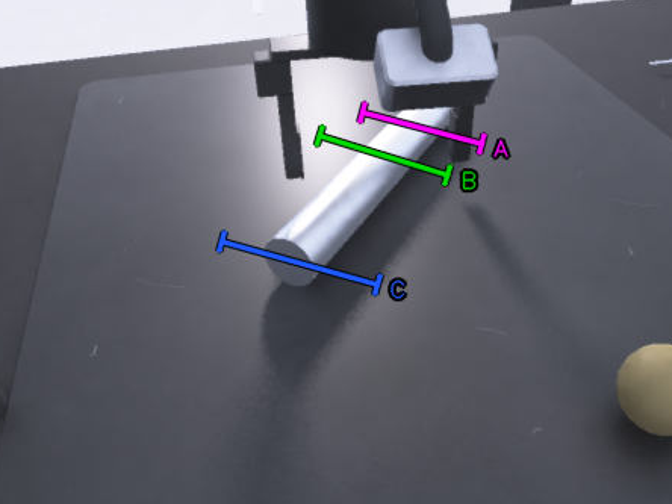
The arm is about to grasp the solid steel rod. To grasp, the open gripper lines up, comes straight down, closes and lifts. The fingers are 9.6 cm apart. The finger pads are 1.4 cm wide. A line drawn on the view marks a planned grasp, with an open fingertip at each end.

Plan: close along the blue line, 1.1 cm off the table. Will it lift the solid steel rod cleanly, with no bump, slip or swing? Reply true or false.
false
